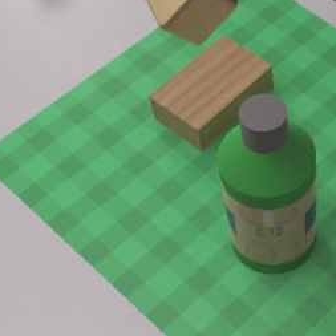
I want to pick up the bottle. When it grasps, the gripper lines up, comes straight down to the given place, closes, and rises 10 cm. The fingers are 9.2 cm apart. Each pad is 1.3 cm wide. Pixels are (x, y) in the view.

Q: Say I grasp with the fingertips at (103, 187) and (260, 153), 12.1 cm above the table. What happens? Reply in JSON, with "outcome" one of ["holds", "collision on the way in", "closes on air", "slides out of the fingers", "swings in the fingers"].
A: {"outcome": "collision on the way in"}
